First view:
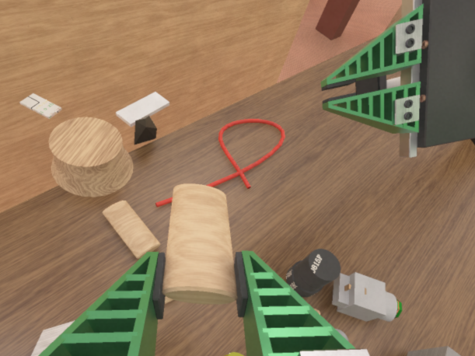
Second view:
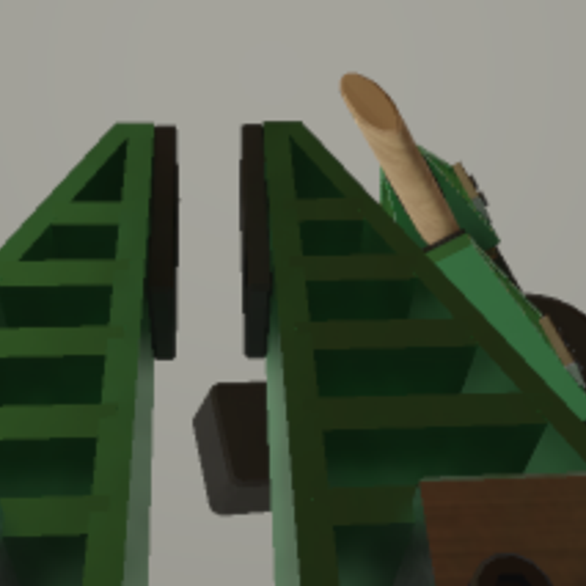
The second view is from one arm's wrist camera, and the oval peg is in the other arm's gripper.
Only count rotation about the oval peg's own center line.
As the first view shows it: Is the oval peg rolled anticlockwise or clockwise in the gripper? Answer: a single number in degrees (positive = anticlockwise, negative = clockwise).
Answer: -11
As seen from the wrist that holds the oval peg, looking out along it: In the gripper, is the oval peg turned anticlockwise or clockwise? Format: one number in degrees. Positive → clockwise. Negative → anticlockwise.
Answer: 11
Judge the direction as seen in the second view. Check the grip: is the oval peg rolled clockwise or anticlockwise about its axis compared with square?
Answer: Anticlockwise
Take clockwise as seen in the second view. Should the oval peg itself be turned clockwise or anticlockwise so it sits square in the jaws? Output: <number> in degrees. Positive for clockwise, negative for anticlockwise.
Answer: 11
